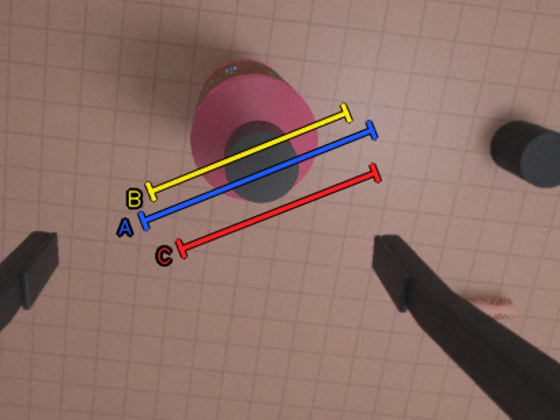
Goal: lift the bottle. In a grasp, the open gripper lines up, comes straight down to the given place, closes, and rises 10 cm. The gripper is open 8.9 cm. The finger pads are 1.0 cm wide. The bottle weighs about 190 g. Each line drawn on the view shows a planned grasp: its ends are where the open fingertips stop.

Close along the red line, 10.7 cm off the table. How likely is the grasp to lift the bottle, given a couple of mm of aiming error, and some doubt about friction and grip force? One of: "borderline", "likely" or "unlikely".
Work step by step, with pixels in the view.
Open fingertips: (181, 248) and (375, 172)
Way in: clear.
Between the pads: nothing. They close 0.8 cm to the side of it.
Answer: unlikely
